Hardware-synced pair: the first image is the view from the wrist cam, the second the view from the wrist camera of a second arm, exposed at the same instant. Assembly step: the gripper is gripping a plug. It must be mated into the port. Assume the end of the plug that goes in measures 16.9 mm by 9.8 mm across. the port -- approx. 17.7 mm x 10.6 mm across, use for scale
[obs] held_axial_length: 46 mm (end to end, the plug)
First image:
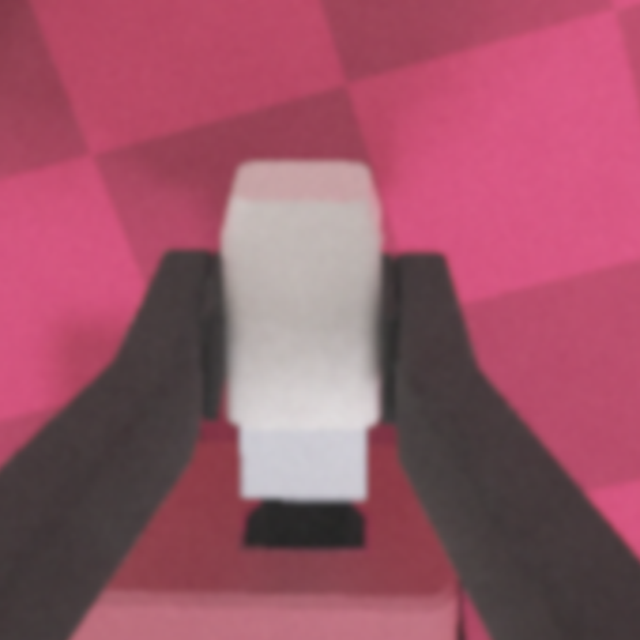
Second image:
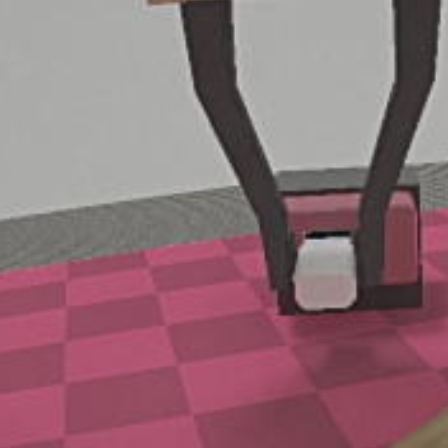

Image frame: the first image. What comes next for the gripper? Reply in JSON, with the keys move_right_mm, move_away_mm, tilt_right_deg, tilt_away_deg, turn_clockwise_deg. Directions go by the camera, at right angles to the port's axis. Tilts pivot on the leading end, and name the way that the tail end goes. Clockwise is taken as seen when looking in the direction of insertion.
{"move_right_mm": 0.0, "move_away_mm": -0.1, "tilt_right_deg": 0, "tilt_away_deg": 0, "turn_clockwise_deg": 0}
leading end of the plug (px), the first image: (305, 475)
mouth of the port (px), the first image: (305, 522)
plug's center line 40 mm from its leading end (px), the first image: (303, 224)
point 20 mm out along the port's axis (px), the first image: (304, 405)
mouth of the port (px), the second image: (328, 244)
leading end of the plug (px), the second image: (327, 250)
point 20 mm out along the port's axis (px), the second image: (327, 259)
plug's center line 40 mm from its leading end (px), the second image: (325, 285)
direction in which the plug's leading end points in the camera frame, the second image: [-0.07, -0.36, 0.93]
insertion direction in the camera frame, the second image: [-0.07, -0.36, 0.93]
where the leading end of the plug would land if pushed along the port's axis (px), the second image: (328, 244)
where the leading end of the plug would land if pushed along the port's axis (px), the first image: (305, 521)
